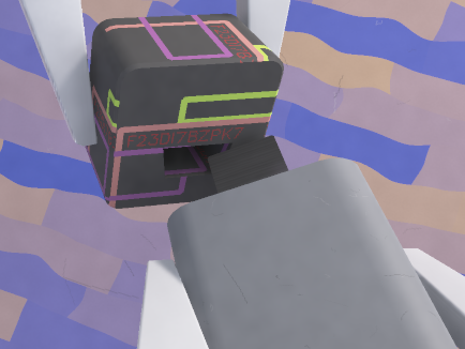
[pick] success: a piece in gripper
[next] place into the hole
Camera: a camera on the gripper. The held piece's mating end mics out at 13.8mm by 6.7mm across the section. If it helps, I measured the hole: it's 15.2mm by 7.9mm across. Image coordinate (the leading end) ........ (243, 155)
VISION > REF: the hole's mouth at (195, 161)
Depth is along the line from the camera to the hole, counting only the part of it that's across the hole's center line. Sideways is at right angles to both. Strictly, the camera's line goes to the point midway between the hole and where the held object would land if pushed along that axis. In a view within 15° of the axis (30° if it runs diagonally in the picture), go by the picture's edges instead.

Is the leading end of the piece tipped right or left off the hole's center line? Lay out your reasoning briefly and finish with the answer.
Leading end at (243, 155)
30 mm back along its center line: (287, 276)
If it were straight, that would be at (317, 257)
The difference has a component of 35.2 px left
At about 6.0 px/mm, that's 35.2 / 6.0 = 5.9 mm
Its rear end leans asin(5.9 / 30) = 11° that way, so its leading end points right
So: right

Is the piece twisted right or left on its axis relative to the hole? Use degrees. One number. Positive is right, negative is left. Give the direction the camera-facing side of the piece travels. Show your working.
Across its leading end, its midline runs from (213, 165) to (274, 145)
Matched to the hole, that would run from (213, 155) to (273, 155)
So it's rolled about 28° left
So: -28

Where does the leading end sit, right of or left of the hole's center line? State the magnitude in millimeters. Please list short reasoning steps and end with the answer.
Leading end at (243, 155), hole at (195, 161)
Gap along the axis ≈ 1.5 mm
Pushed straight in, it lands at (240, 151)
Its miss has a component of 42.8 px right
Scale that way ≈ 4.88 px/mm
Offset = 42.8 / 4.88 = 8.8 mm
So: 8.8 mm right

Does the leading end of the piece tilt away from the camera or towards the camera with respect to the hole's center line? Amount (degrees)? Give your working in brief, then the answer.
If it were straight, the piece would be seen about 45° from end-on
It's seen about 48° from end-on
Its rear end leans 48 - 45 = 3° away from the camera, so its leading end points towards the camera
So: 3 deg towards

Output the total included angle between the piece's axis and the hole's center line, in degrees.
12
